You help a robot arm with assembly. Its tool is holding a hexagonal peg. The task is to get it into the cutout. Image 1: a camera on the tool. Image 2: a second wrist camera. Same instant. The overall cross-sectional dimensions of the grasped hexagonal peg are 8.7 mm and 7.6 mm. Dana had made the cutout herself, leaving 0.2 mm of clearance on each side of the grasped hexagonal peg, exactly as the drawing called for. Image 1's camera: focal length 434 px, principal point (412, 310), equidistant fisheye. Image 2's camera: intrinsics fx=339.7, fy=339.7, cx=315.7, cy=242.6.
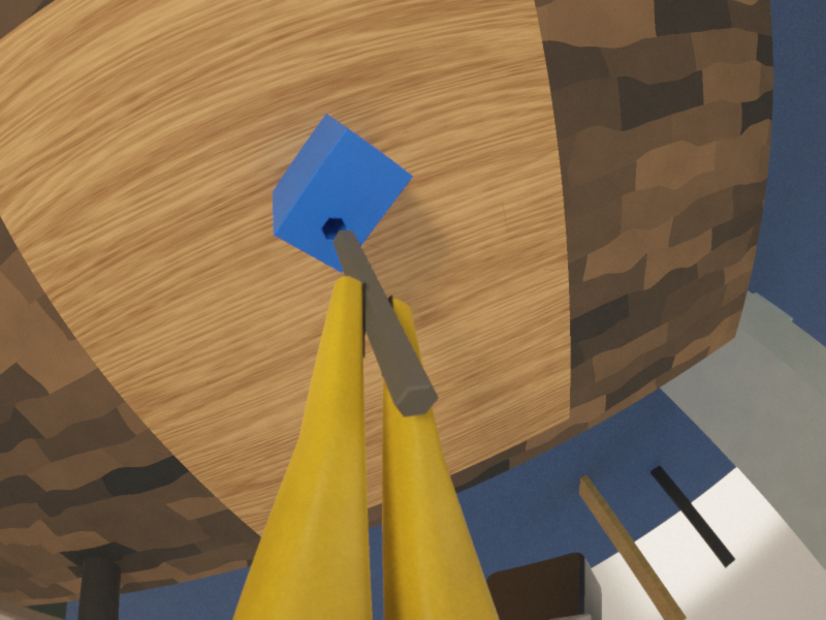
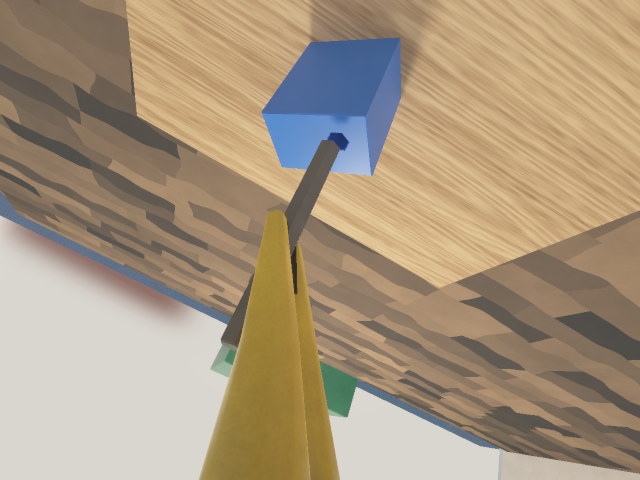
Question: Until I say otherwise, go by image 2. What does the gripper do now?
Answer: Roll the hexagonal peg 4 degrees clockwise, as seen from its tail end. Shift the hexagonal peg 1.7 mm right and 2.4 mm away from the camera. Then guide it straight in.
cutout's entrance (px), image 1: (334, 229)
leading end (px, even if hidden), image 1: (345, 240)
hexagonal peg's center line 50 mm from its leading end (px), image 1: (378, 317)
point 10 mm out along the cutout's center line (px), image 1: (338, 239)
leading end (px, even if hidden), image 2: (329, 147)
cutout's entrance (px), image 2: (337, 141)
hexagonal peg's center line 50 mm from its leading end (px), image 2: (278, 254)
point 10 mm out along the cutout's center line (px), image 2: (329, 158)
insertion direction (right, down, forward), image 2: [0.34, -0.79, 0.51]
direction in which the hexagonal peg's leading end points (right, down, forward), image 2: [0.34, -0.80, 0.50]
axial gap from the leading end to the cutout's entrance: 7.2 mm
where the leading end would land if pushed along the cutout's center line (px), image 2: (335, 135)
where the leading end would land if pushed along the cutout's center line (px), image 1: (341, 232)
